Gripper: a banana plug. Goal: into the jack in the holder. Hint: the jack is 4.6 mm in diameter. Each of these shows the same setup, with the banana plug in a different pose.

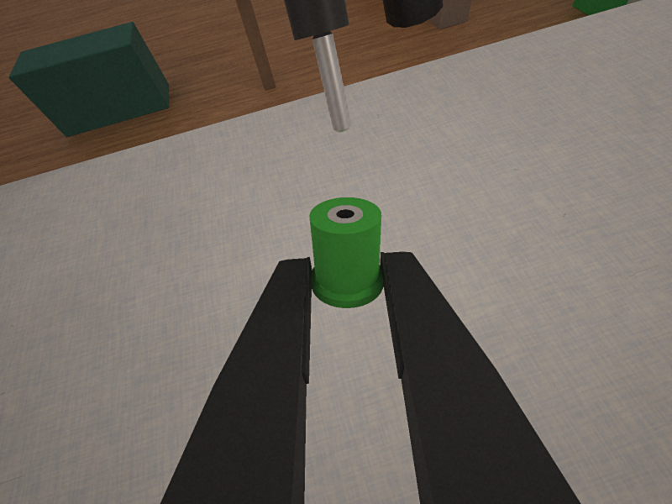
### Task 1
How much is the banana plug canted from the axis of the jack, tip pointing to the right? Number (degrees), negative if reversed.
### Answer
11

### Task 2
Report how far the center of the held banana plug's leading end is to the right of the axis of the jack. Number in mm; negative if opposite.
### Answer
0

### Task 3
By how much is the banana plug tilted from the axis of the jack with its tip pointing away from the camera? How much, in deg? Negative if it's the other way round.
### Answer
-1

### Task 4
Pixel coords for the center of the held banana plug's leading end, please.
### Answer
[342, 129]

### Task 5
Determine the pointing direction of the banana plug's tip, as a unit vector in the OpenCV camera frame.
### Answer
[0.23, 0.80, 0.56]

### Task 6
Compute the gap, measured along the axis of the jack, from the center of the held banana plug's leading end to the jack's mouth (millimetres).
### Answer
21 mm

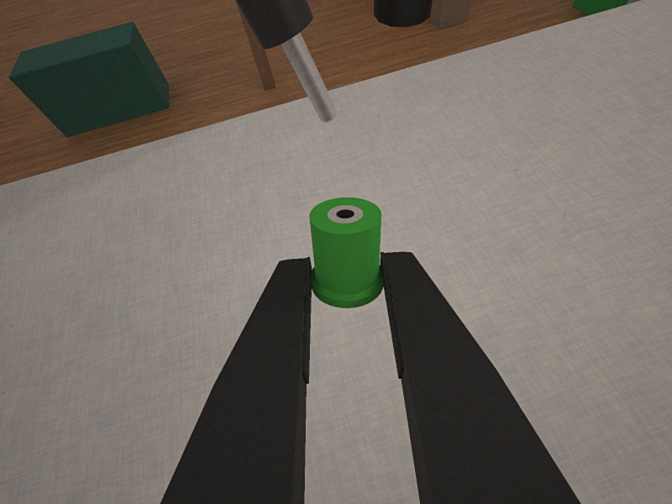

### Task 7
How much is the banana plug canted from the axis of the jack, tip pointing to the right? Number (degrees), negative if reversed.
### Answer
22

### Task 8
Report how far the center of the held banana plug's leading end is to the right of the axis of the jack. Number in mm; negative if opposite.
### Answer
-3

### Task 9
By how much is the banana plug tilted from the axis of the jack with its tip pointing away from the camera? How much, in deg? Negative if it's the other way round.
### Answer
14

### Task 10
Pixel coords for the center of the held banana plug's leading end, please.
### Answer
[330, 118]

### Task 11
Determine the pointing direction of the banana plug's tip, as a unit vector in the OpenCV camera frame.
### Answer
[0.41, 0.57, 0.71]

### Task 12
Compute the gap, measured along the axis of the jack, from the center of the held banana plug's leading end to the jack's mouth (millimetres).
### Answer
23 mm

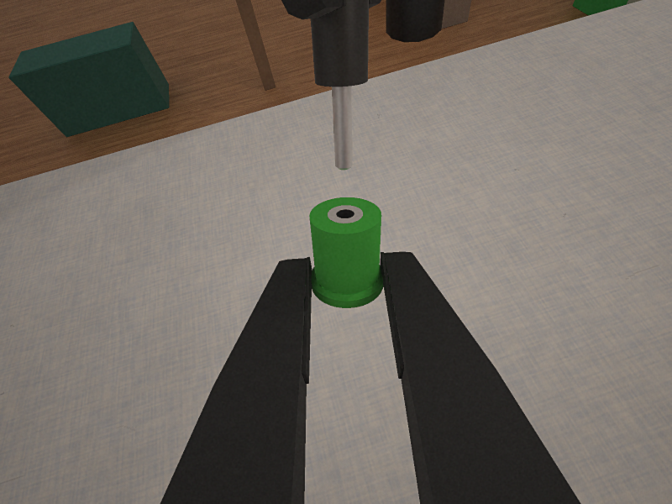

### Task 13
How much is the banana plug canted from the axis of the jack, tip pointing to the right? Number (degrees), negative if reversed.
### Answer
0

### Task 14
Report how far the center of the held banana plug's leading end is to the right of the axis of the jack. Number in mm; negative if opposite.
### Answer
0

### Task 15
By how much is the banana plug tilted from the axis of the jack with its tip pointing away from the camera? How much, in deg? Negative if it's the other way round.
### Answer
0

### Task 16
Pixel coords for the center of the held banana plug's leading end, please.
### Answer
[343, 167]

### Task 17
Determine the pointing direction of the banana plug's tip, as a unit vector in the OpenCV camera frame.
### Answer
[0.04, 0.80, 0.60]

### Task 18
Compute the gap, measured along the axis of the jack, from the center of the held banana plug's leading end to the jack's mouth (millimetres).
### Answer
12 mm

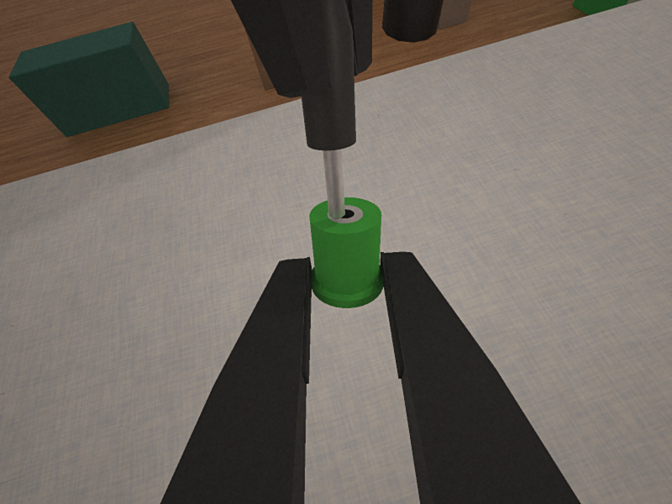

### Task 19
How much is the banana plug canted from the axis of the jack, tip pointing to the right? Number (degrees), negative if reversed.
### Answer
1

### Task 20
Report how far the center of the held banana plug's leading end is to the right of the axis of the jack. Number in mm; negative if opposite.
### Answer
-2

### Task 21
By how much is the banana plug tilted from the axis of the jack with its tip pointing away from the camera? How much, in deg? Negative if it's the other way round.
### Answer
-1

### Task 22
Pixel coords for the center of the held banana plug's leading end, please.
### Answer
[337, 215]

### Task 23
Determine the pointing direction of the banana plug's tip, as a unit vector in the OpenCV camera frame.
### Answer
[0.07, 0.81, 0.59]

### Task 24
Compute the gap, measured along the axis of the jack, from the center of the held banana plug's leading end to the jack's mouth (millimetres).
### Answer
1 mm

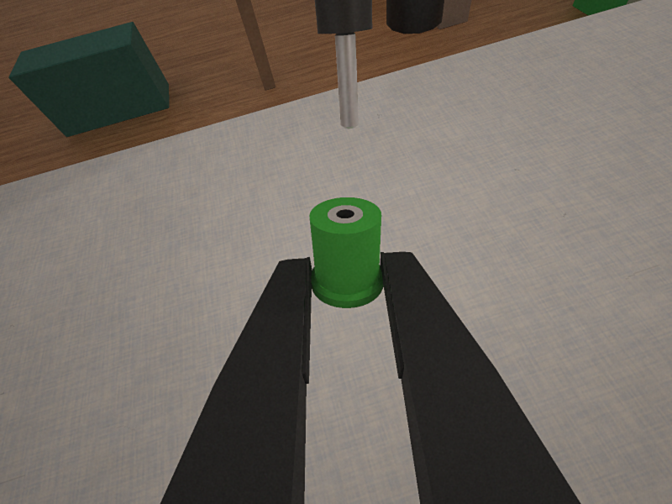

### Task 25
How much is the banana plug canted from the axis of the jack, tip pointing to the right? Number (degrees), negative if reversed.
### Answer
2

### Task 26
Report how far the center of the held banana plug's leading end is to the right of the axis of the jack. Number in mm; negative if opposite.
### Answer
2

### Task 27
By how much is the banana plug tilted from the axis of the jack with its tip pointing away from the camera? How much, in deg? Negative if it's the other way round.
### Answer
0

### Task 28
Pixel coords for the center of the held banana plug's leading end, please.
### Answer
[349, 126]

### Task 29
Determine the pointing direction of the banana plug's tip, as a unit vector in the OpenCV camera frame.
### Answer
[0.08, 0.80, 0.59]

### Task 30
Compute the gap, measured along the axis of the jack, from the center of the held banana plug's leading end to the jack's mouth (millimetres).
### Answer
20 mm

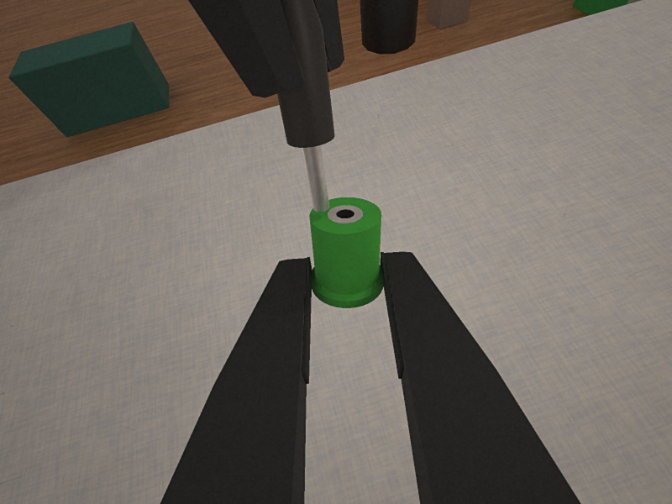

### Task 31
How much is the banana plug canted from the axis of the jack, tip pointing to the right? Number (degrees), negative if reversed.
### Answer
4

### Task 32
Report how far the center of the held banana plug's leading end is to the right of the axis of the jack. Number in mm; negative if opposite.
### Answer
-6

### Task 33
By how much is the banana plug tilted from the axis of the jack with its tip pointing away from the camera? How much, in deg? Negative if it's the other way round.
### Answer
2

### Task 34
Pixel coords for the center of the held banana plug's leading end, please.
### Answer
[321, 209]

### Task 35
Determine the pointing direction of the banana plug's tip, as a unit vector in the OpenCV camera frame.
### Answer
[0.11, 0.78, 0.62]

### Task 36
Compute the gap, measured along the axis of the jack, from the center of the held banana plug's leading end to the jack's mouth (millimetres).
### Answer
2 mm

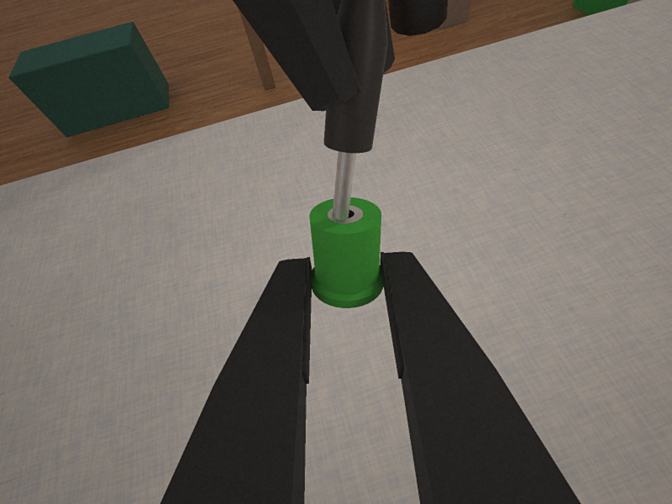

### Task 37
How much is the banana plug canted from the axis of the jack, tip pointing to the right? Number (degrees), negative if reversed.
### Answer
-7

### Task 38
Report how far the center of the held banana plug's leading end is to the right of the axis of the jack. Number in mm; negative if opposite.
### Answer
-1

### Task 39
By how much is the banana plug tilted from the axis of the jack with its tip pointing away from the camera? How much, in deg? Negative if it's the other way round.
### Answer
-2

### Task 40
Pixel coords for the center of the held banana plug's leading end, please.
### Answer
[340, 218]

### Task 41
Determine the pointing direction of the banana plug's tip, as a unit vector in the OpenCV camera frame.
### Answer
[-0.09, 0.82, 0.57]

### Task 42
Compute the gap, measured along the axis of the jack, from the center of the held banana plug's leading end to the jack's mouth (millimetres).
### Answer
0 mm

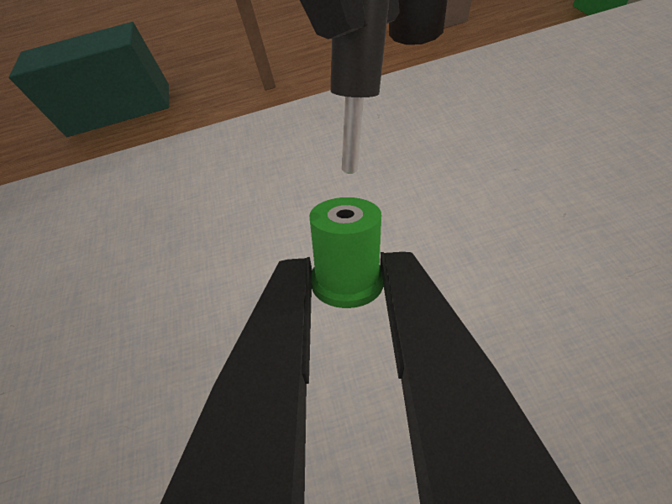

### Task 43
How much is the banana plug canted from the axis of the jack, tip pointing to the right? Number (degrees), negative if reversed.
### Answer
-5

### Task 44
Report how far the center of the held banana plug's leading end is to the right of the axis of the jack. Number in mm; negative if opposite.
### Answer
1

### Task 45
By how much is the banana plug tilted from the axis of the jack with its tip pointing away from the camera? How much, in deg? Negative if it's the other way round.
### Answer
0

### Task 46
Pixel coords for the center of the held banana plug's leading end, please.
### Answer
[349, 171]

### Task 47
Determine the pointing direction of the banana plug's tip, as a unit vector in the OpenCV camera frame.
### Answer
[-0.04, 0.81, 0.59]

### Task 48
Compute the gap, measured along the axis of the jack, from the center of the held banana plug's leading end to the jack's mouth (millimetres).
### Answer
9 mm
